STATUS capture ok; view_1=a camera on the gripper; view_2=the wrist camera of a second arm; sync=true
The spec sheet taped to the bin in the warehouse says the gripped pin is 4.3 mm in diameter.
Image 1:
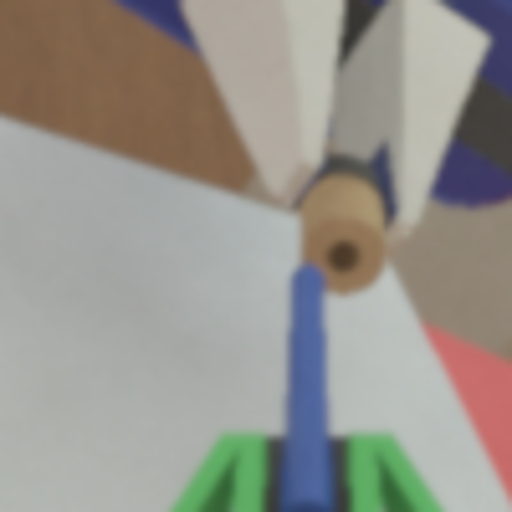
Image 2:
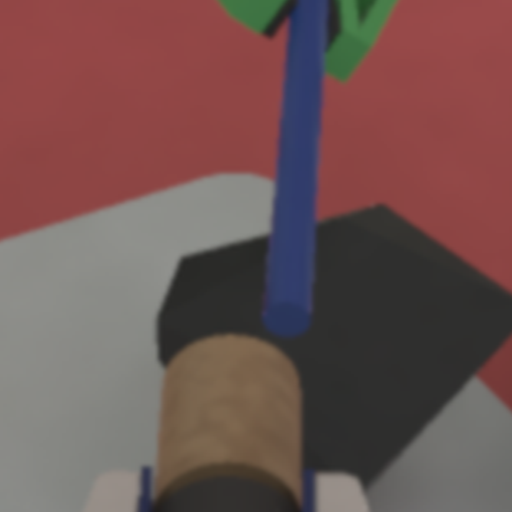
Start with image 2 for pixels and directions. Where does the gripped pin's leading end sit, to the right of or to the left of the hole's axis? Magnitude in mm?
4.9 mm right
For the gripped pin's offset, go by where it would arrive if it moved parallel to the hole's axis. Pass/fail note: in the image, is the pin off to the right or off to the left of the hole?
Off to the right
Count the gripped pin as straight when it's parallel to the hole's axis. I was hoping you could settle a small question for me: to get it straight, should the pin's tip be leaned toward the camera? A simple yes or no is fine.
Yes
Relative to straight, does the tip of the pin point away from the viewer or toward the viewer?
away
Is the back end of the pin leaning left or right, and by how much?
Right, 3°
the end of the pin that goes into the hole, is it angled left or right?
left
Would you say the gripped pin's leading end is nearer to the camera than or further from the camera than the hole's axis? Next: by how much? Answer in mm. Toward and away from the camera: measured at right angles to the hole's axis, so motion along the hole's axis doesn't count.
1.2 mm further
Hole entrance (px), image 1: (343, 257)
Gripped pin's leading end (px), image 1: (307, 280)
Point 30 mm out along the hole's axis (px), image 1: (348, 378)
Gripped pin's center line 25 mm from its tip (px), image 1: (307, 365)
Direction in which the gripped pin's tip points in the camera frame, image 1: [0.00, -0.38, 0.93]
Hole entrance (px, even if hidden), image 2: (230, 389)
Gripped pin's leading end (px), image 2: (286, 319)
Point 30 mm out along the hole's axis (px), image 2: (236, 171)
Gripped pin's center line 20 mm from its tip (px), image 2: (297, 165)
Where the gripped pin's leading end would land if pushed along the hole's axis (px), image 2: (287, 400)
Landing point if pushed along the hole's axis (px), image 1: (307, 245)
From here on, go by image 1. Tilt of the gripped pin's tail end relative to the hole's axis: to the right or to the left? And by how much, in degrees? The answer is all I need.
1° right
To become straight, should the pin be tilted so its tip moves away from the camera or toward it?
It should be tilted so its tip moves toward the camera.
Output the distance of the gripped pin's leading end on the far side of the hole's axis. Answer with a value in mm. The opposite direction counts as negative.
-1.8
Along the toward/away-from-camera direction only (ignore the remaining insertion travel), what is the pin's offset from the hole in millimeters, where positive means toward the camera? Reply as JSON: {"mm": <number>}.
{"mm": 1.8}
